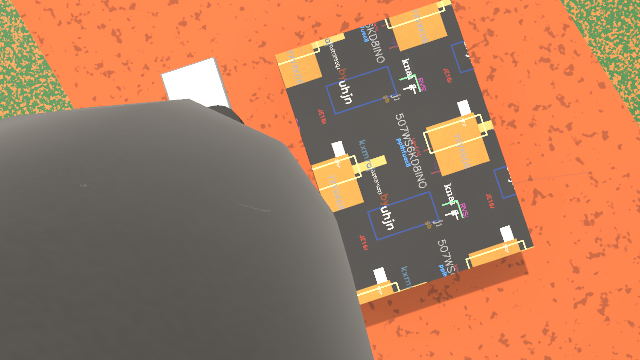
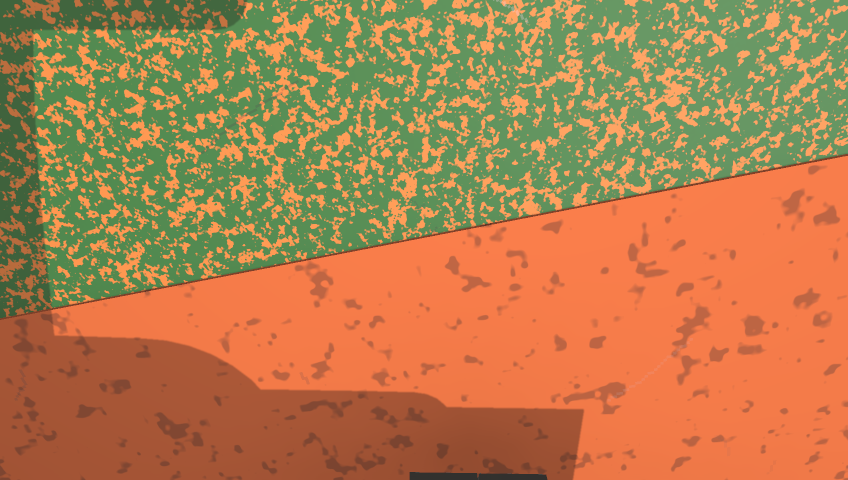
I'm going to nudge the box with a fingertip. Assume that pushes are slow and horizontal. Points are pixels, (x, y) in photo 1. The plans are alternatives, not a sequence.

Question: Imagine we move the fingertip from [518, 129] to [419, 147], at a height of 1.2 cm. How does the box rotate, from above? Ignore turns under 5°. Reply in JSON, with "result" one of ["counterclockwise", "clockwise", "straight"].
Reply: {"result": "straight"}

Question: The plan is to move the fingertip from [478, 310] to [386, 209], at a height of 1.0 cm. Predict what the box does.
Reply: It slides, and turns clockwise by about 10° (seen from above).

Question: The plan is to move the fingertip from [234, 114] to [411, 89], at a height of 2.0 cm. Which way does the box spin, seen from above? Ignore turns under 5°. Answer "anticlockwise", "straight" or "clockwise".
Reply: clockwise

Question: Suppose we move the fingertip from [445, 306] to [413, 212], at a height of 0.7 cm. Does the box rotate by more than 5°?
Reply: No

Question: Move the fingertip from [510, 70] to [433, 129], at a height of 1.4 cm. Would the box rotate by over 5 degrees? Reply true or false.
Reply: false

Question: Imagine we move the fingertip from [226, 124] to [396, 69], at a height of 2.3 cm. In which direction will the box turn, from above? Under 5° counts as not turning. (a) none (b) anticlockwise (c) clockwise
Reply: c
